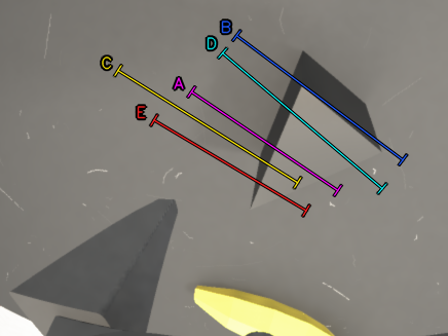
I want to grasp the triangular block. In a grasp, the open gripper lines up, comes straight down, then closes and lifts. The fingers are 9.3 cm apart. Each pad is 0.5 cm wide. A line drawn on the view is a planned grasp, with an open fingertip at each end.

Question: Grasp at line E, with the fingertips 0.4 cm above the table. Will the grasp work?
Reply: No.
